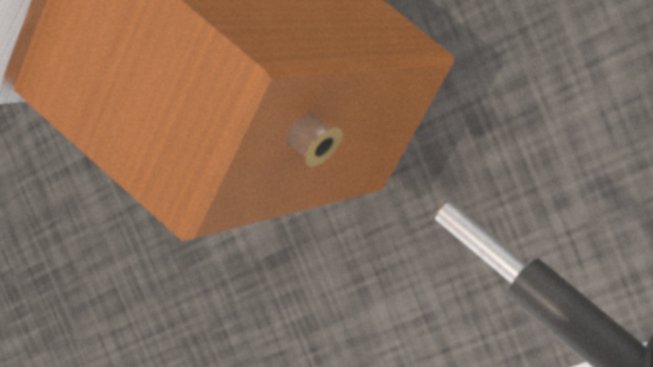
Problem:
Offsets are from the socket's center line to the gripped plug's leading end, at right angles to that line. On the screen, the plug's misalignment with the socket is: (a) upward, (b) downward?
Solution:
(a) upward
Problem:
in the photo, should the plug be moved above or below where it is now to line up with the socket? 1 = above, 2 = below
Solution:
2
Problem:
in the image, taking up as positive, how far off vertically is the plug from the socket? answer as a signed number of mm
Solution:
+5 mm
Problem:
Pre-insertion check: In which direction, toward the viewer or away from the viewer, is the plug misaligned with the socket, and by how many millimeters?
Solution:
Toward the viewer, 4 mm
